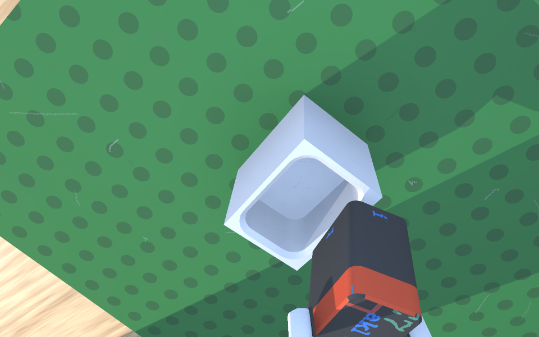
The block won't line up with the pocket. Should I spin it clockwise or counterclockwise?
Spin it 16° clockwise.

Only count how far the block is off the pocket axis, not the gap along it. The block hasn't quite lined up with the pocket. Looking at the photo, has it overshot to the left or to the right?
It has overshot to the right.

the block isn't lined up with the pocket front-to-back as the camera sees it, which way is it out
back, away from the camera

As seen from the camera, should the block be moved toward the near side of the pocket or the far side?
near

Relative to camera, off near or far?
Far

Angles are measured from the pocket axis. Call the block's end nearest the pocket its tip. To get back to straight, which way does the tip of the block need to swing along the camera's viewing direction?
Away from the camera

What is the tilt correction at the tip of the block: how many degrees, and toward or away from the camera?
6° away from the camera

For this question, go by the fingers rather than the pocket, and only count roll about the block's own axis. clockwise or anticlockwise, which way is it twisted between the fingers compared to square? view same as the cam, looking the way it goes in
clockwise

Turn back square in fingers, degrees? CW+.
-21°

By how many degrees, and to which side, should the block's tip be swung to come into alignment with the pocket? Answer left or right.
5 degrees, left

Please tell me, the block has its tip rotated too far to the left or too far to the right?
Too far to the right.

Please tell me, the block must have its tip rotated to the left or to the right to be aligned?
To the left.
